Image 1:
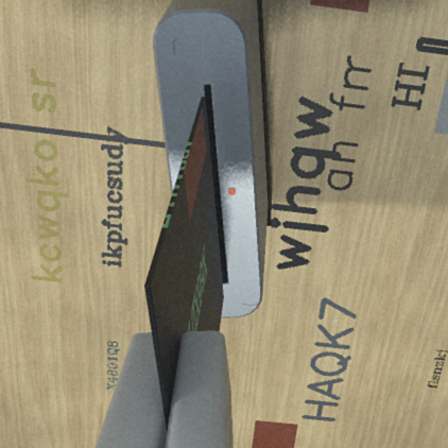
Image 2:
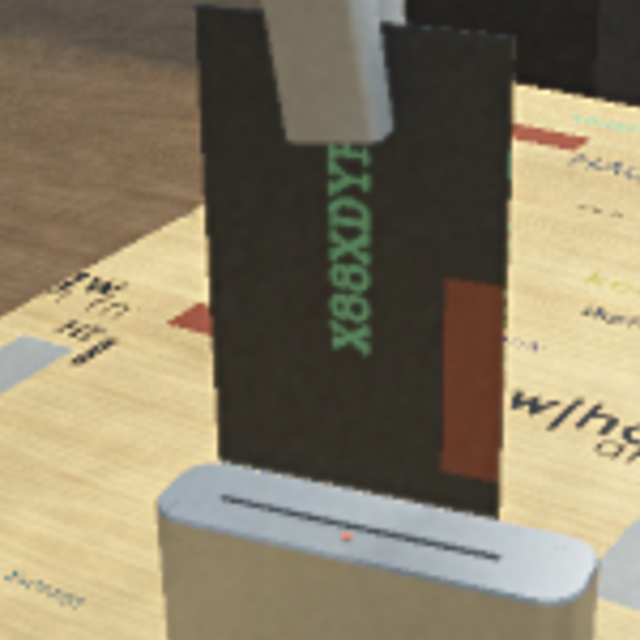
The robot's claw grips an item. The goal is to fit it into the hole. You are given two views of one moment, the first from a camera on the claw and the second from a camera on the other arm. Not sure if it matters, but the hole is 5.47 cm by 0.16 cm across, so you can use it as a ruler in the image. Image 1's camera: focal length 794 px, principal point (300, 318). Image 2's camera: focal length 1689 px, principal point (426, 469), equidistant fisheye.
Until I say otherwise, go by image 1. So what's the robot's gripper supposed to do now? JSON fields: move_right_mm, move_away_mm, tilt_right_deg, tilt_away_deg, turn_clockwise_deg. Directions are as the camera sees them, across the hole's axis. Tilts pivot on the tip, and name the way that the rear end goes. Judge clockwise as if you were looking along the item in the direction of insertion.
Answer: {"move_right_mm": 0.3, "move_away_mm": -0.1, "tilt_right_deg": 0, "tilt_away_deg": 0, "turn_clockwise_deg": 0}
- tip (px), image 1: (213, 204)
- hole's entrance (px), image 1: (217, 191)
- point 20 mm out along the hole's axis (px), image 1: (210, 226)
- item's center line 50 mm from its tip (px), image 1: (193, 311)
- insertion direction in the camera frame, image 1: [-0.01, -0.54, 0.84]
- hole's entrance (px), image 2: (355, 526)
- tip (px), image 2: (355, 489)
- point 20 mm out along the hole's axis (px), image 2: (353, 430)
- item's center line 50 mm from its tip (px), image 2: (351, 229)
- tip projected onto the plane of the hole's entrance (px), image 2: (355, 525)
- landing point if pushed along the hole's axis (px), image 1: (216, 191)
